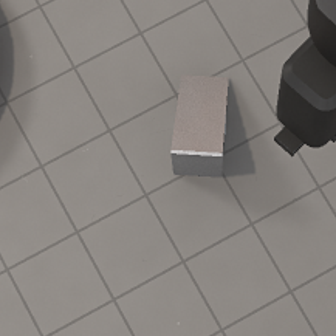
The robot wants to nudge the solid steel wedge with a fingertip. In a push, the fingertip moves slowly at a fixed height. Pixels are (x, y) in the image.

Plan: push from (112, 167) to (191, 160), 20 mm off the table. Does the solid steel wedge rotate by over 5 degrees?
Yes.
